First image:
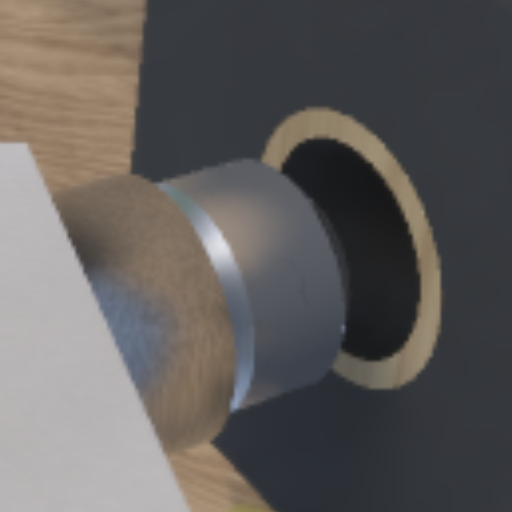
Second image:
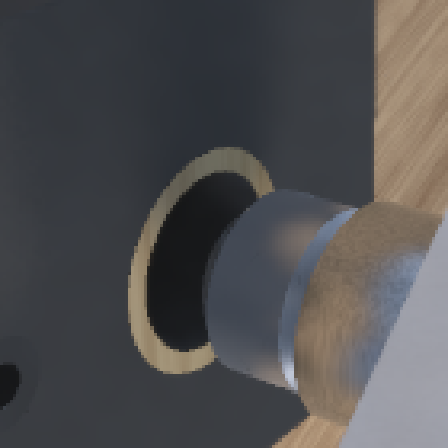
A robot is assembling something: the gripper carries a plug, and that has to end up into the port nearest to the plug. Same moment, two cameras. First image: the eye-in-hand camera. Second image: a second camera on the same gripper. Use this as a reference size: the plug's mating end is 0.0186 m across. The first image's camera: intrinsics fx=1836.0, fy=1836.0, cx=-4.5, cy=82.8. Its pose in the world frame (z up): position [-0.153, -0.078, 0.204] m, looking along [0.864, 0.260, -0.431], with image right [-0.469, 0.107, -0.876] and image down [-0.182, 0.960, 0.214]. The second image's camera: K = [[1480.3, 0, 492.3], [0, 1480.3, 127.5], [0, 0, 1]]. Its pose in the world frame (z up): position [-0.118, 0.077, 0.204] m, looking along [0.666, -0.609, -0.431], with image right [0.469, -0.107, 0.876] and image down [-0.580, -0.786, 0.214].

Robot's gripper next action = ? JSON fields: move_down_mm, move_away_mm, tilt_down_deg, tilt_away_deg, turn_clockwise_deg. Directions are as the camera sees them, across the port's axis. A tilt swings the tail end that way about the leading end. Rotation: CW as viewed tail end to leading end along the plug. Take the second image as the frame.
{"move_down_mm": 0.0, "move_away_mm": 0.0, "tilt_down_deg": 0, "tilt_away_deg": 0, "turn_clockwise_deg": 0}
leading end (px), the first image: [299, 263]
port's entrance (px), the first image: [343, 249]
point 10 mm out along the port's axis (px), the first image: [243, 280]
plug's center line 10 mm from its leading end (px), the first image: [196, 295]
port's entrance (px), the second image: [207, 260]
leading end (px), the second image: [243, 272]
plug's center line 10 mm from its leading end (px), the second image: [325, 299]
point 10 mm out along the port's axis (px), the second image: [287, 286]
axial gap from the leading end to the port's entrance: 0.005 m
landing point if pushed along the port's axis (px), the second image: [207, 261]
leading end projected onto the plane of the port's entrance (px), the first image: [343, 248]
